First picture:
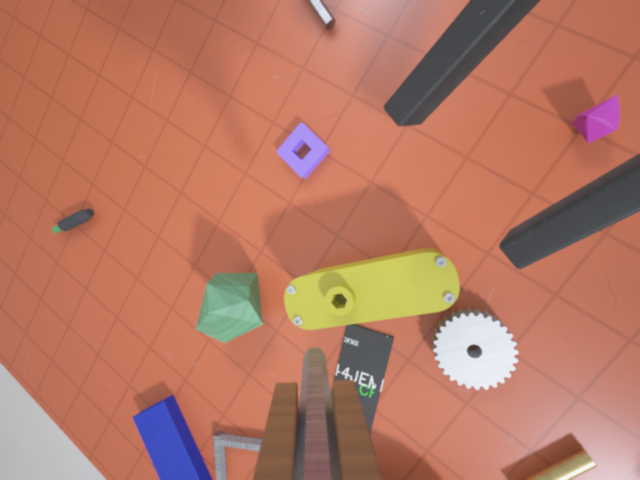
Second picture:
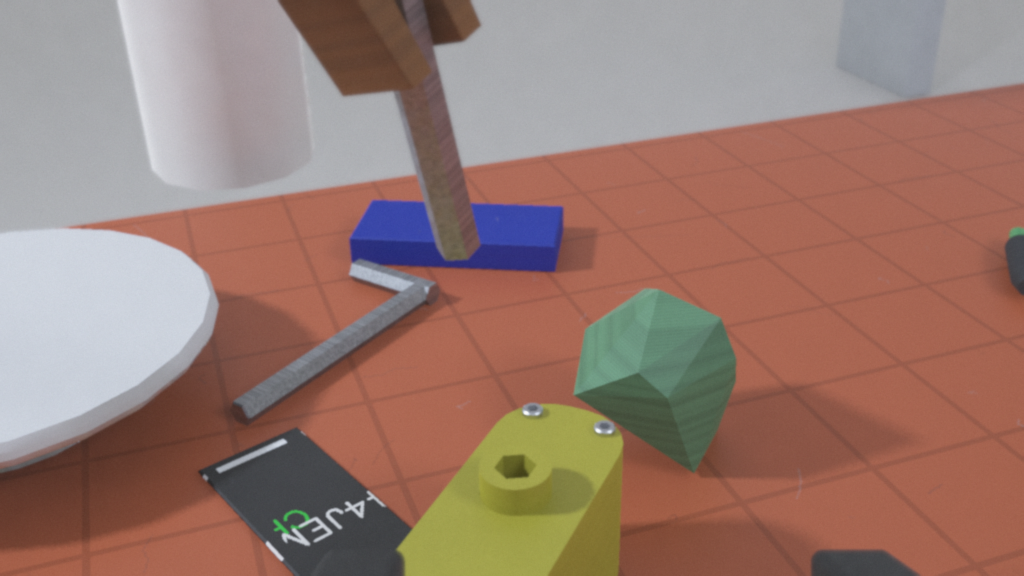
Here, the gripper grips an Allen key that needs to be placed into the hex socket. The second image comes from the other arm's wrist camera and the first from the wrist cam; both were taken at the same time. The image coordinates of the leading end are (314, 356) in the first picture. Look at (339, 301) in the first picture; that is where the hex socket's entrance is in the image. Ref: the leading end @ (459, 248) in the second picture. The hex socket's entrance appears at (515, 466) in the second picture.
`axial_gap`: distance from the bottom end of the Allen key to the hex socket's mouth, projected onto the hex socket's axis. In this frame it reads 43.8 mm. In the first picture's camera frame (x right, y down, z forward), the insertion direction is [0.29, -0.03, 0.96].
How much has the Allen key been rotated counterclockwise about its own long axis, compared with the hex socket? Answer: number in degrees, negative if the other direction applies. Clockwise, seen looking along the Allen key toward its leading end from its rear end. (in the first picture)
-11
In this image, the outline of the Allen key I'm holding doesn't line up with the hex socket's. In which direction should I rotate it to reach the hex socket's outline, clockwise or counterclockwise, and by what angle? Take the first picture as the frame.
Counterclockwise, 11°.
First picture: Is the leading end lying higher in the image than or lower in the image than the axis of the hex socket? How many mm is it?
Lower, 9.6 mm
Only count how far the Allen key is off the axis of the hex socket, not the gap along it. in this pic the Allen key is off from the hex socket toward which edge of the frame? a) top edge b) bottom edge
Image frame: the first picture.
b
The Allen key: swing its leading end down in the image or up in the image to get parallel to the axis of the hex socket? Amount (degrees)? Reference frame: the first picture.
Up, 4 degrees
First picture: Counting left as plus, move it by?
2.1 mm
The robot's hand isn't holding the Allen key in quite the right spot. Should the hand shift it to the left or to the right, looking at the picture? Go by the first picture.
It should shift it to the left.
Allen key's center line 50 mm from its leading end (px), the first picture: (316, 442)
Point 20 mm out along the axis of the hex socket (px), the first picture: (327, 311)
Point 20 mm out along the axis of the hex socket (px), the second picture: (513, 376)
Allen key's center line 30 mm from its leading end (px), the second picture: (422, 107)
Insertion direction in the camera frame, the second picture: [0.02, 0.88, 0.48]
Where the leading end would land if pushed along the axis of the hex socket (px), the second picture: (469, 453)
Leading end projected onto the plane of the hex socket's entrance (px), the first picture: (343, 321)
